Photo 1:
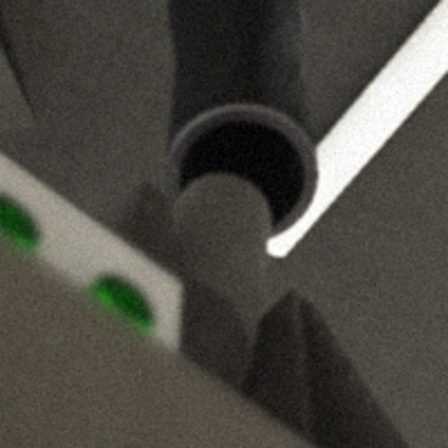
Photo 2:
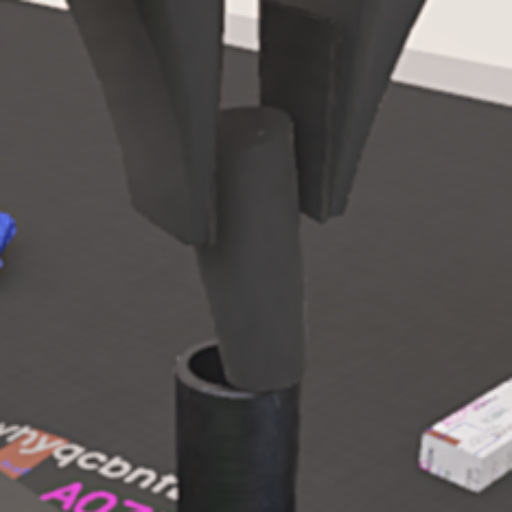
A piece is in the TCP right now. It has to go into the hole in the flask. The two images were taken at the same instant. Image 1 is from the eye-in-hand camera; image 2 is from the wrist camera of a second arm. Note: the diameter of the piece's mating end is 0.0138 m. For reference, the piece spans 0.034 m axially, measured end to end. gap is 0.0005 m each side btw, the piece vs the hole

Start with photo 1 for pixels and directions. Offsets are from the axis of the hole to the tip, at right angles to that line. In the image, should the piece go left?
No

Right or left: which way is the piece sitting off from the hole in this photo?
left

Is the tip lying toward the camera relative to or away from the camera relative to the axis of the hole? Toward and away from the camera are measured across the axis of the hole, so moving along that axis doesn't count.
away

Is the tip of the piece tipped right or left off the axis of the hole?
right

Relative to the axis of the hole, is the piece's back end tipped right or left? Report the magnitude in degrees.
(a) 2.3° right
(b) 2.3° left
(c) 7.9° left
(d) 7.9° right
c

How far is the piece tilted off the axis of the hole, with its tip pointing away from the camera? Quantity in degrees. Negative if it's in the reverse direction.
7.4

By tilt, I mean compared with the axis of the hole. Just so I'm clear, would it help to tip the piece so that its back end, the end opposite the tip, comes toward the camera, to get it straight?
No
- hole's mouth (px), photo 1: (242, 178)
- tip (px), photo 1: (222, 220)
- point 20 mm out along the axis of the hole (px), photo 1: (245, 265)
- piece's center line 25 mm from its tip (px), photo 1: (186, 309)
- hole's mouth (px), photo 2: (239, 364)
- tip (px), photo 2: (267, 368)
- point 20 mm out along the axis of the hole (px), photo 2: (242, 225)
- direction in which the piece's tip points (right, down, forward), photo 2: [0.15, 0.77, 0.62]
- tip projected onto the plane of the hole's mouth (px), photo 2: (266, 376)
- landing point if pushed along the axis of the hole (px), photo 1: (222, 215)

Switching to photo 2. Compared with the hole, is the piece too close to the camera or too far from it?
Too close

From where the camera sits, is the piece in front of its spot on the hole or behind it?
in front
